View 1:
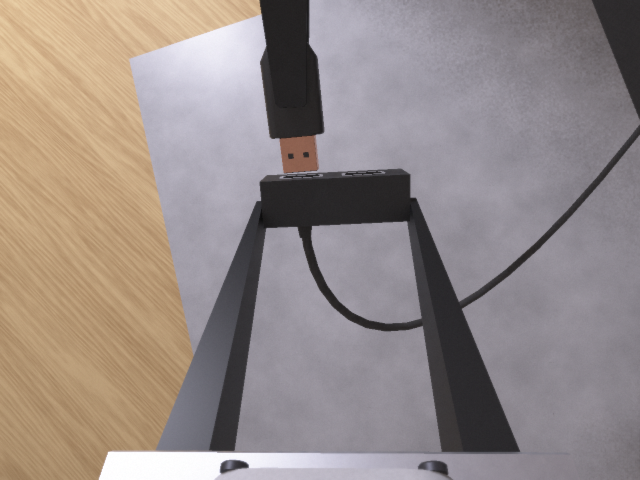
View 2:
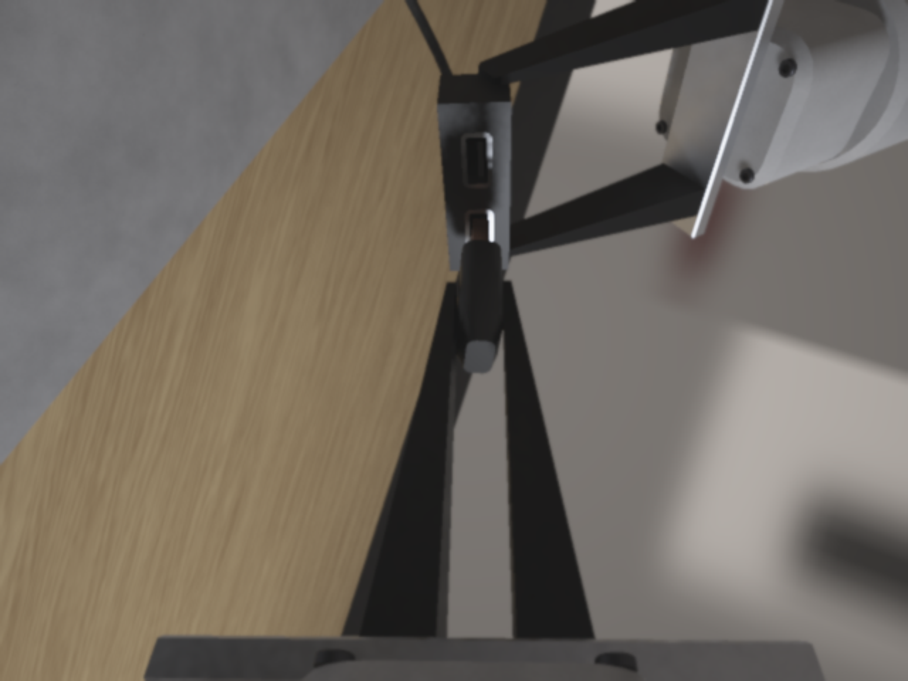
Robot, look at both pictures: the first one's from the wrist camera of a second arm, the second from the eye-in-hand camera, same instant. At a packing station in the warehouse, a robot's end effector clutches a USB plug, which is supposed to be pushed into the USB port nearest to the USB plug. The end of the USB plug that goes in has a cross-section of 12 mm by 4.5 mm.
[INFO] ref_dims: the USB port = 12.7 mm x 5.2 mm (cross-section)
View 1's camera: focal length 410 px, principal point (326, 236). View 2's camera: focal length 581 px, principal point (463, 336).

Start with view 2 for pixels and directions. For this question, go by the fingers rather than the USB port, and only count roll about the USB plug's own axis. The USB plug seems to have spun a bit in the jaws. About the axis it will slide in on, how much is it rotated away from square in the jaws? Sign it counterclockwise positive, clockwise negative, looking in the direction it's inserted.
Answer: -7°

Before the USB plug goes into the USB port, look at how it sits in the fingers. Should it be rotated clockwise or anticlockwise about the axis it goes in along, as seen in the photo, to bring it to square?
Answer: It should be rotated anticlockwise.

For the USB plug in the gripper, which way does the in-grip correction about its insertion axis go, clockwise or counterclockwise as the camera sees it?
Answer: counterclockwise

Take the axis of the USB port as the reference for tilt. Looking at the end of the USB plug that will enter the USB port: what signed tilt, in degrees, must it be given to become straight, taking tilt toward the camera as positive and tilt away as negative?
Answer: -3°

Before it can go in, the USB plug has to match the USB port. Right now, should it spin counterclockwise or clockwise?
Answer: counterclockwise
